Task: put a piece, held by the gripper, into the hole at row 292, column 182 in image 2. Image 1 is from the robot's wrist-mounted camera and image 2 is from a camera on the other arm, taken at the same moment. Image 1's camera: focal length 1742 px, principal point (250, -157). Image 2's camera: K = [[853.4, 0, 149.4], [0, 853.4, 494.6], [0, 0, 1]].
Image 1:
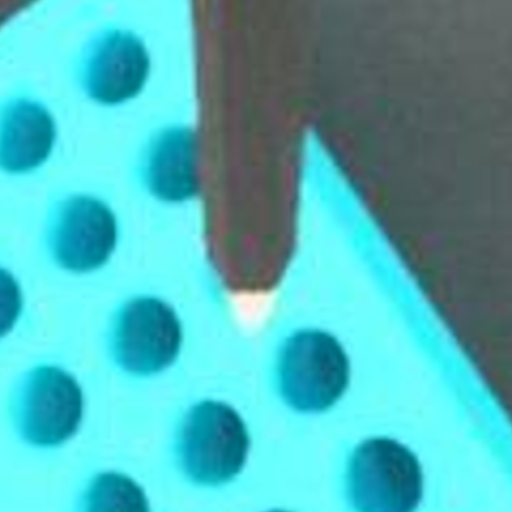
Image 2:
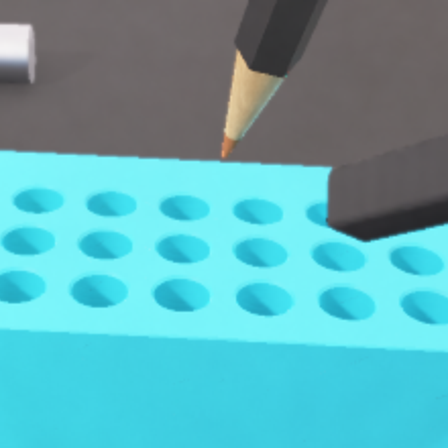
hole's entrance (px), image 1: (308, 370)
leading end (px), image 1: (251, 328)
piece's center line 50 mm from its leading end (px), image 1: (251, 136)
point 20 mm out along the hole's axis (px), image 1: (276, 379)
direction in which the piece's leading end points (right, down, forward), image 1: [0.00, 0.58, 0.82]
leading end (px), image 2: (224, 155)
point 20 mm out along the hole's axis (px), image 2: (188, 199)
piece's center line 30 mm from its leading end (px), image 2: (285, 6)
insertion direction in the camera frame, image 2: [-0.03, 0.66, 0.75]
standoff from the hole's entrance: 30 mm
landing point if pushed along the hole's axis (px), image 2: (210, 302)
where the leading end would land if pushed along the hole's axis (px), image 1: (302, 321)
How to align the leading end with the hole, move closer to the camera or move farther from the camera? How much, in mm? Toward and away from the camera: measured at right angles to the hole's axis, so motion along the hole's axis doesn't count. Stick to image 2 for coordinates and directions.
farther, 3 mm
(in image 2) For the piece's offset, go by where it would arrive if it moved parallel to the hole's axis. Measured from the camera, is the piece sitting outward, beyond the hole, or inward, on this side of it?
Inward
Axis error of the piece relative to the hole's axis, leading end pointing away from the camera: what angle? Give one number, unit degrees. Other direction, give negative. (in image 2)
22
